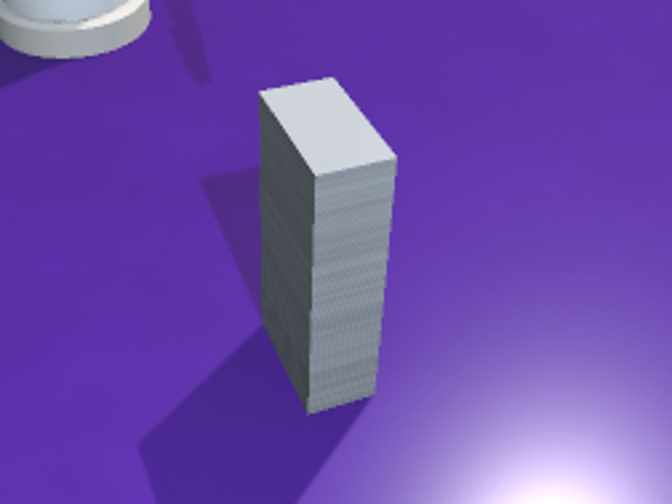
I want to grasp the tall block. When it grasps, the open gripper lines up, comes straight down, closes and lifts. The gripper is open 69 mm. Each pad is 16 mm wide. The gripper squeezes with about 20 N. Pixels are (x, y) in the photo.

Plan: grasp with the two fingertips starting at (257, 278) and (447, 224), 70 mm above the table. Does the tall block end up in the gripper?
Yes.
